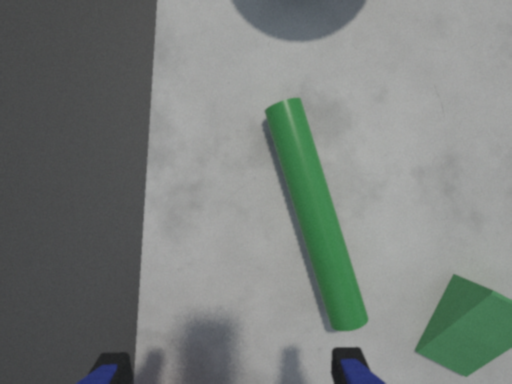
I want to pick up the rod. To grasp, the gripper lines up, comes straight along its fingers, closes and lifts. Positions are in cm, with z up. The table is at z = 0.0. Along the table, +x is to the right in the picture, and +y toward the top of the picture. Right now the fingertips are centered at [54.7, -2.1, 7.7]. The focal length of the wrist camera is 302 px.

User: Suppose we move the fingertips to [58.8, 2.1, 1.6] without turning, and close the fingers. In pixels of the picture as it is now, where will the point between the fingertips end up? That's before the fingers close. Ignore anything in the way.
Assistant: [317, 219]

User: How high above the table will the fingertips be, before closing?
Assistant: 1.6 cm

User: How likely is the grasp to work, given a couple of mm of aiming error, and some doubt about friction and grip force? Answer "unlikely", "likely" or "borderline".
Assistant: borderline
